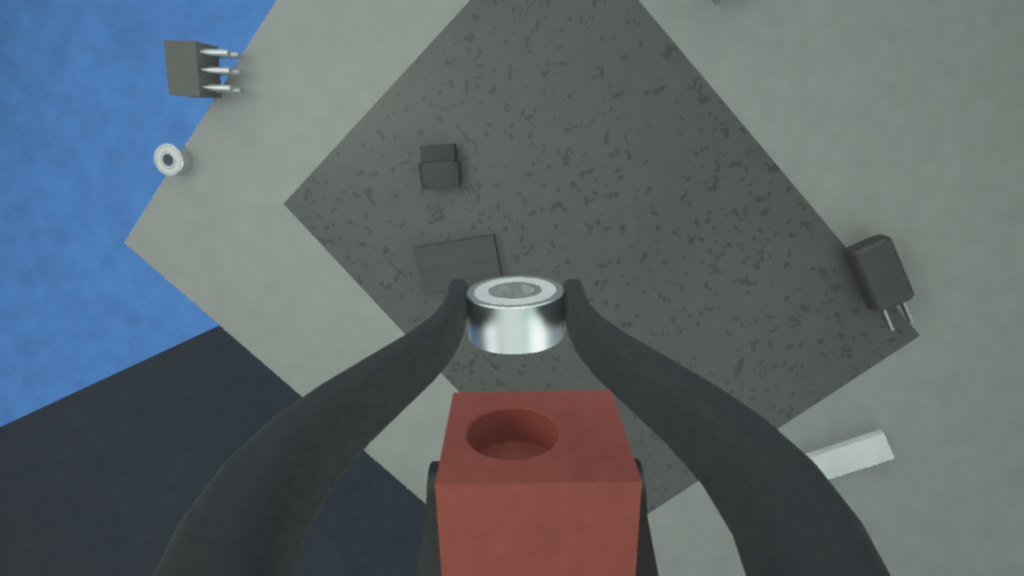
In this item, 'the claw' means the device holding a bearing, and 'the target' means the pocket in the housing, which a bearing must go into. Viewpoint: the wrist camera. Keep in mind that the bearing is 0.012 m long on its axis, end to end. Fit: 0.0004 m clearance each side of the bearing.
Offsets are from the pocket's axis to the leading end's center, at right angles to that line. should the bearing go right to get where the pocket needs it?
no
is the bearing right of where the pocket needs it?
yes
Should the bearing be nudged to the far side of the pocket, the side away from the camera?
Yes
